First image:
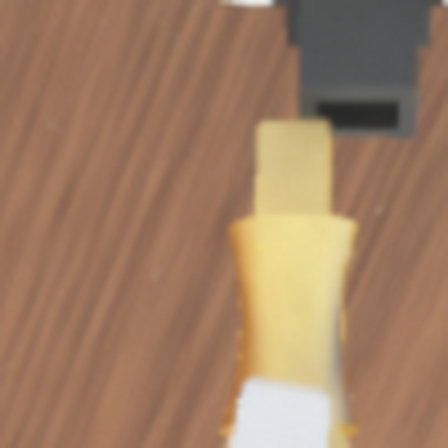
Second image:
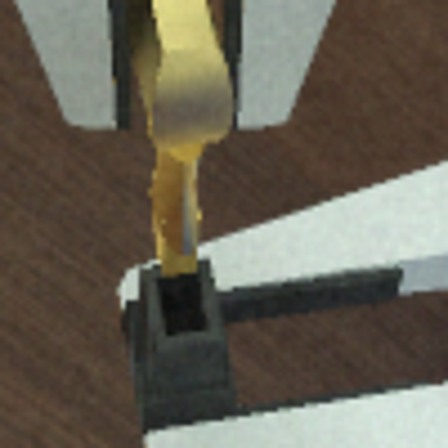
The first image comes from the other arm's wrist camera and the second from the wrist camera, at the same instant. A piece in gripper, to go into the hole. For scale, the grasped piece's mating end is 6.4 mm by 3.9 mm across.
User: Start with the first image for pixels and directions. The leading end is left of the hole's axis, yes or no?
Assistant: yes

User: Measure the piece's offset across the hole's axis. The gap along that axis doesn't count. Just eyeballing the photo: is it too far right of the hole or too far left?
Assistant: It's too far left.

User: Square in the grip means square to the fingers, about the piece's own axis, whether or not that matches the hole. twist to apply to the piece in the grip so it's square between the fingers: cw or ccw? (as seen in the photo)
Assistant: cw

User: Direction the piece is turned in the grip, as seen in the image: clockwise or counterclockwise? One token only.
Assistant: counterclockwise
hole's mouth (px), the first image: (358, 115)
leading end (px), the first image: (295, 130)
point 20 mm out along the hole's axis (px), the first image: (358, 310)
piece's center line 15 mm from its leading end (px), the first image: (292, 276)
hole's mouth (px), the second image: (182, 303)
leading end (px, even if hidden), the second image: (174, 252)
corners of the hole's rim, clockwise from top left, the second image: (156, 277), (197, 271), (208, 329), (166, 335)
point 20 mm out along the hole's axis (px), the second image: (185, 218)
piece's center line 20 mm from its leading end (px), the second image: (176, 162)
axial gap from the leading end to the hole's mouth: 2 mm
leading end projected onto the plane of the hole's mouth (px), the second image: (173, 258)
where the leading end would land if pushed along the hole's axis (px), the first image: (295, 115)

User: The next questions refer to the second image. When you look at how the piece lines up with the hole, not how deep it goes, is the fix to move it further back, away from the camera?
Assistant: No

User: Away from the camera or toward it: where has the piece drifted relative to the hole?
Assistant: Away from it
